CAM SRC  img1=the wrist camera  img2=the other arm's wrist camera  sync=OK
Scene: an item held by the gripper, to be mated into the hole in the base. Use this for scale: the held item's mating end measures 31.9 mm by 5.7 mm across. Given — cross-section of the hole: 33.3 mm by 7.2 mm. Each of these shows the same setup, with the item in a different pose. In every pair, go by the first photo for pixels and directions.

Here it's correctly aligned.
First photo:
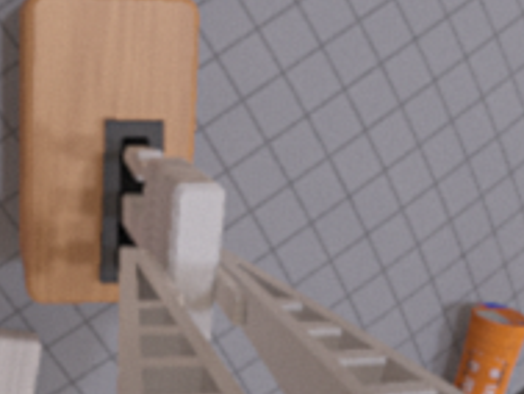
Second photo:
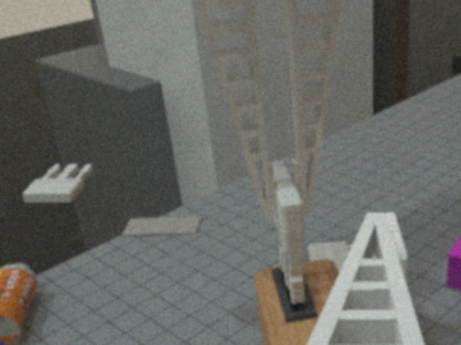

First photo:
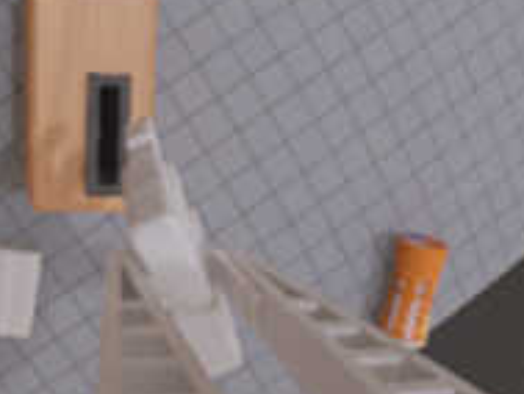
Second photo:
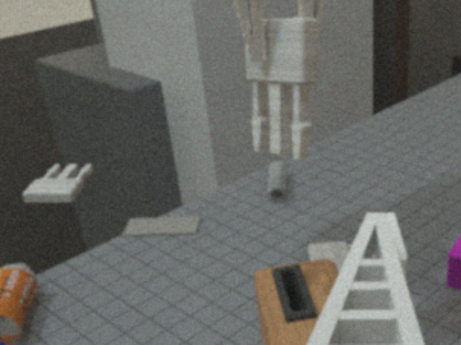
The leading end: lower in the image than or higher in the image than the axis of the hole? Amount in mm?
Higher, 3 mm

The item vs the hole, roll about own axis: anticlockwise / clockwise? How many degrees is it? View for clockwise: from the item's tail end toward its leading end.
Anticlockwise, 29°

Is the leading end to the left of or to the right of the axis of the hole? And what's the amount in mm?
Right, 1 mm

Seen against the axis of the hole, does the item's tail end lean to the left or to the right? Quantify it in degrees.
Left, 6°
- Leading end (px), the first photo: [162, 171]
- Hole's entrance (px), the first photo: [108, 136]
